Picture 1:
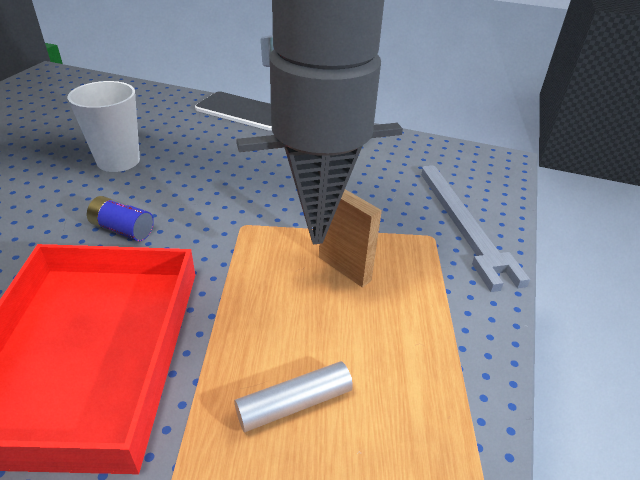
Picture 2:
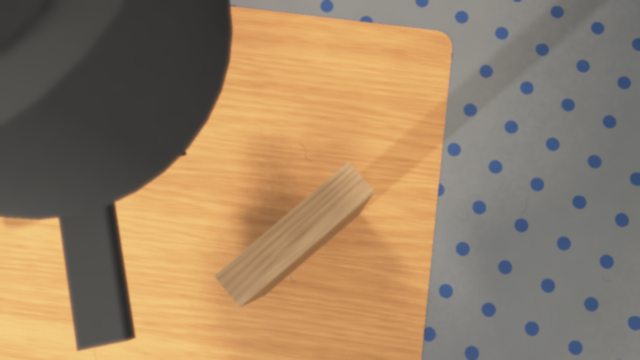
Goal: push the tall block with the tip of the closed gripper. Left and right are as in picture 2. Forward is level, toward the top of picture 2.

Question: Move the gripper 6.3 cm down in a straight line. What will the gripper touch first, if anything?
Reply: Nothing
